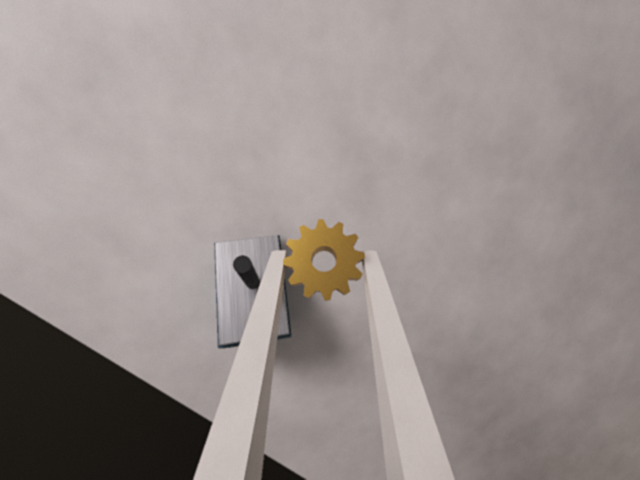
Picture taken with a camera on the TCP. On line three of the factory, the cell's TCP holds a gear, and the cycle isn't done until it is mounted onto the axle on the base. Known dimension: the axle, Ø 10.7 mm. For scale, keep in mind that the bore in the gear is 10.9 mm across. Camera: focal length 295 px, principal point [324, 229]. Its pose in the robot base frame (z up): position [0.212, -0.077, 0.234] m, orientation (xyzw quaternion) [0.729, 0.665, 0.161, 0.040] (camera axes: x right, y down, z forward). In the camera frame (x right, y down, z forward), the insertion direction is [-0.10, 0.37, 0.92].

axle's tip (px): [242, 263]
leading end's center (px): [324, 262]
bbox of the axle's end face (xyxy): [232, 255, 251, 272]
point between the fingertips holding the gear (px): [324, 254]
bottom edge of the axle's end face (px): [241, 272]
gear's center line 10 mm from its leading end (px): [324, 259]
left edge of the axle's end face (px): [232, 263]
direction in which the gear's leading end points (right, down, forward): [0.00, 0.23, 0.97]
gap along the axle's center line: 39 mm
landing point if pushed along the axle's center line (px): [317, 279]
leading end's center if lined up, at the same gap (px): [229, 242]
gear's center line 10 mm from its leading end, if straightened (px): [326, 256]

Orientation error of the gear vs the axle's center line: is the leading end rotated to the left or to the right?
right

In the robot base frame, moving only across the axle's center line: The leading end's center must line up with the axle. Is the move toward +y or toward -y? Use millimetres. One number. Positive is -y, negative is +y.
42

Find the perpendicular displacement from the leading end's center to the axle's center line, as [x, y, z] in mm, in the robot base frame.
[-12.3, -42.1, -9.5]

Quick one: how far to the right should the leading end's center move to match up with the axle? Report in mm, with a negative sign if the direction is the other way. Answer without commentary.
-44

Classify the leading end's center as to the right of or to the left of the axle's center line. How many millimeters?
right, 44 mm

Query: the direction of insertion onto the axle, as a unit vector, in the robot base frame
[0.61, 0.00, -0.79]

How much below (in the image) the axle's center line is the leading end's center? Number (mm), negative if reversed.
8

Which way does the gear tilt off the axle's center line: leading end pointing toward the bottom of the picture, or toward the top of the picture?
up
